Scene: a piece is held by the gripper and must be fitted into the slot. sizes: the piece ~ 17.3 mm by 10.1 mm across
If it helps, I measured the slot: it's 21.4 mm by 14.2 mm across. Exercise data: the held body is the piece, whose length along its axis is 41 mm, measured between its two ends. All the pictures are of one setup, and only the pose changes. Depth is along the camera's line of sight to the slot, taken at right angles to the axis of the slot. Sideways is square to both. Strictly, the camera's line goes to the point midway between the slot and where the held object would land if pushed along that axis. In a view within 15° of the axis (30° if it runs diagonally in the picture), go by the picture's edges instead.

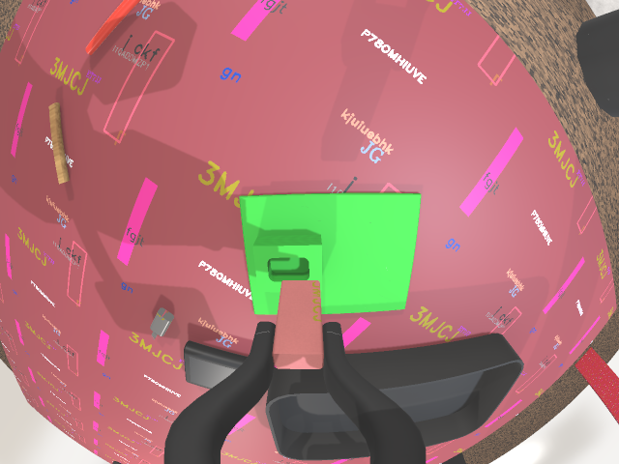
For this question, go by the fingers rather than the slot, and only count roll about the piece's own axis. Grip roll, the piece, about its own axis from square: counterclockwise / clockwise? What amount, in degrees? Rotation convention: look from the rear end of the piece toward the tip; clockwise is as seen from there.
0.0°

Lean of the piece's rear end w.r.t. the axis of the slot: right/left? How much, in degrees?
0.8° right

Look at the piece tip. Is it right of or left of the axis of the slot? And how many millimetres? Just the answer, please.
6.8 mm right

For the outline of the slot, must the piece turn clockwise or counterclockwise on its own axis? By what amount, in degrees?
1.3° counterclockwise

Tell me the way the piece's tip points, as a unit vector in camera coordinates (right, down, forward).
[0.00, -0.45, 0.89]

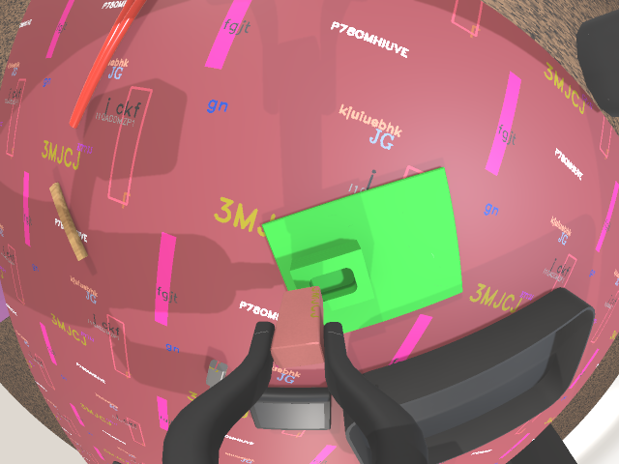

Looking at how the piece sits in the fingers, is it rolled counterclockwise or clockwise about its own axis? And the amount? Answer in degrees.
12.5° counterclockwise

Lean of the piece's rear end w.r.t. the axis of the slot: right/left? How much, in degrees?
0.8° left

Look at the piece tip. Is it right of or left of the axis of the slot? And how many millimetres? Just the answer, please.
14.5 mm left

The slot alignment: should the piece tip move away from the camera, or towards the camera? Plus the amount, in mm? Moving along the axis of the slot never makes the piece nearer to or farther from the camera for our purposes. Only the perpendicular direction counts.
3.6 mm towards

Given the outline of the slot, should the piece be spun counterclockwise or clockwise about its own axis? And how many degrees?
6.1° counterclockwise

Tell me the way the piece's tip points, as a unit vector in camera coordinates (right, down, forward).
[0.03, -0.27, 0.96]

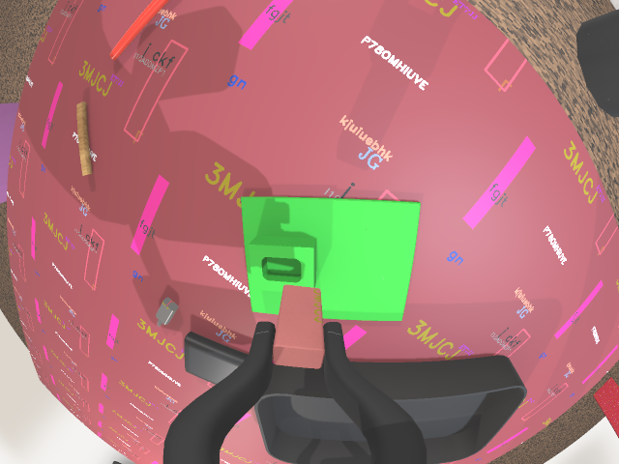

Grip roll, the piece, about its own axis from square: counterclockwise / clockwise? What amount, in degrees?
7.3° clockwise

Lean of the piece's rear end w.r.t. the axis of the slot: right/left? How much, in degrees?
6.9° right

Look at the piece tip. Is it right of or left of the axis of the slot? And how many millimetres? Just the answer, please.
13.8 mm right

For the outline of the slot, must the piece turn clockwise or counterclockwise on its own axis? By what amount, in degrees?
7.3° counterclockwise

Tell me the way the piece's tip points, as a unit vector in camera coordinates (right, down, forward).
[0.00, -0.32, 0.95]

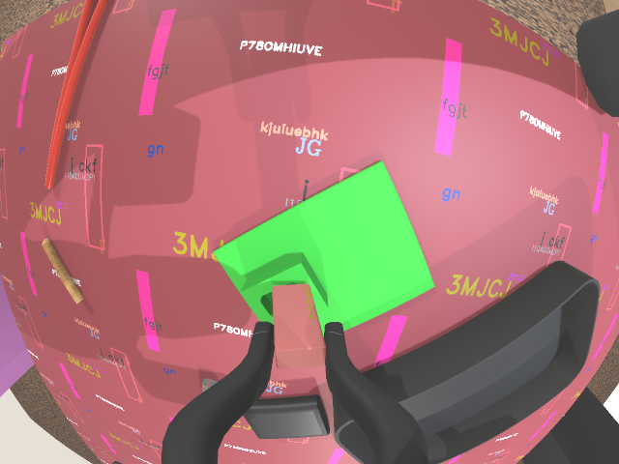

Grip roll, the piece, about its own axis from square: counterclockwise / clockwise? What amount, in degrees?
0.3° clockwise

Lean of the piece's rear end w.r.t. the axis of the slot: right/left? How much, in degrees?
10.3° right

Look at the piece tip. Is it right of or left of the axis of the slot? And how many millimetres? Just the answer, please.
2.8 mm right

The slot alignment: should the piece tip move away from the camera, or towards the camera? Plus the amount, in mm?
7.0 mm away

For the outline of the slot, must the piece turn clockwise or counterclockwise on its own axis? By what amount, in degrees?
28.6° counterclockwise

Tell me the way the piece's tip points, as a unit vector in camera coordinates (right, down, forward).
[-0.14, -0.35, 0.93]

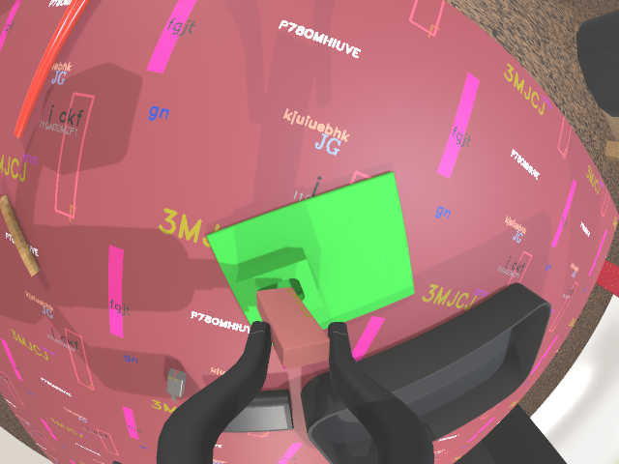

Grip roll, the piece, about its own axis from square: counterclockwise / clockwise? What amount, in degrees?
3.9° clockwise

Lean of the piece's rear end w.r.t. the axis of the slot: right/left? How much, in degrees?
13.8° right

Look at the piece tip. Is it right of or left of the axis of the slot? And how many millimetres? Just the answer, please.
3.0 mm left

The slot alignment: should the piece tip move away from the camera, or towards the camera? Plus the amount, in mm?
0.8 mm away

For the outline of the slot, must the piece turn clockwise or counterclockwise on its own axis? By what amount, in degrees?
21.5° counterclockwise

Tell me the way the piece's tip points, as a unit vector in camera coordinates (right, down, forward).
[-0.38, -0.28, 0.88]

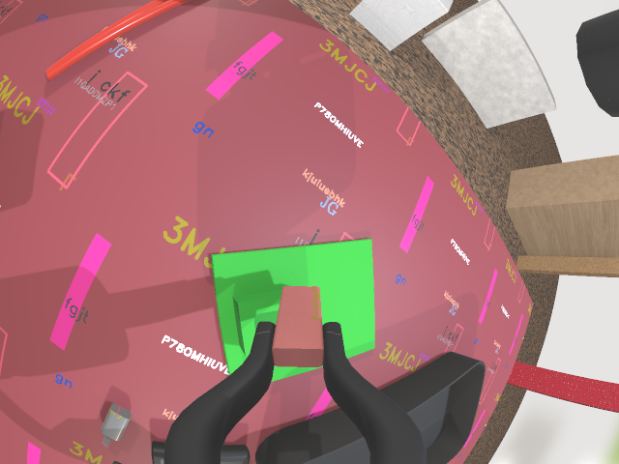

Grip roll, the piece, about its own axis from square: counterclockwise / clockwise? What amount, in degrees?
0.0°

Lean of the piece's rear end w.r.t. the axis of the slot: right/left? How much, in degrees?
24.7° left

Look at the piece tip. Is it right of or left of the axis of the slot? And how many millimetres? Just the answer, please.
10.1 mm right

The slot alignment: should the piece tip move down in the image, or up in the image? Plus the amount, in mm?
15.5 mm down

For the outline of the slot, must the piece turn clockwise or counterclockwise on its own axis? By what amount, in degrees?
0.0°

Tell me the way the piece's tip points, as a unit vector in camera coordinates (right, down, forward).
[0.00, -0.32, 0.95]

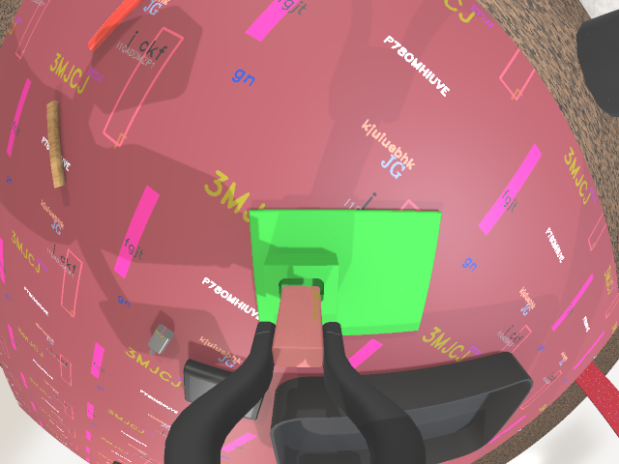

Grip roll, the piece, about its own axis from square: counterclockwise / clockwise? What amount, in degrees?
0.0°

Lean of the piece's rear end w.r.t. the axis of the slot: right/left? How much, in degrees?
0.0°

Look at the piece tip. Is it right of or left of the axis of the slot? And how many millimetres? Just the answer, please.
0.0 mm

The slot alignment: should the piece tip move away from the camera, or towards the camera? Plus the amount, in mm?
0.0 mm

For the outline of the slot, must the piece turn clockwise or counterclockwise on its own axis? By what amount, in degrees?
0.0°

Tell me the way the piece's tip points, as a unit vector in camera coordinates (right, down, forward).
[0.00, -0.32, 0.95]

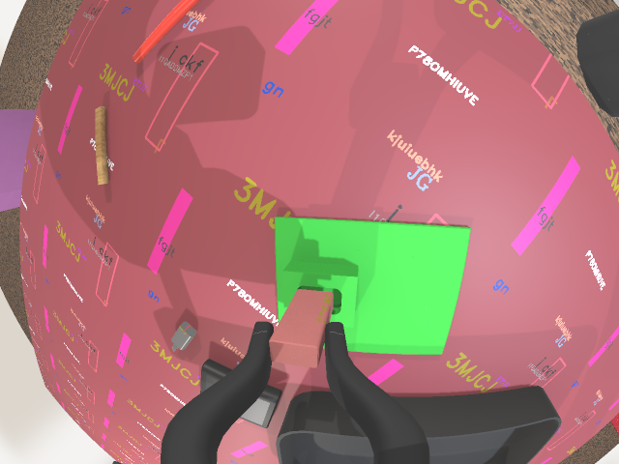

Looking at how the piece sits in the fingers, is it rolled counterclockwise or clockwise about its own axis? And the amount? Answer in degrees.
0.5° clockwise

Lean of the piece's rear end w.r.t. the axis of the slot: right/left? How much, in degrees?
0.0°

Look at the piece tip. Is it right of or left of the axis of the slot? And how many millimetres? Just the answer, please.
1.8 mm left

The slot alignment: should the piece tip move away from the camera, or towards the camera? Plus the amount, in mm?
0.5 mm away

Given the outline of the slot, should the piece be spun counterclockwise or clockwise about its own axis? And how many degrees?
0.0°

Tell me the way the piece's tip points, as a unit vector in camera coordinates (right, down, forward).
[0.20, -0.23, 0.95]
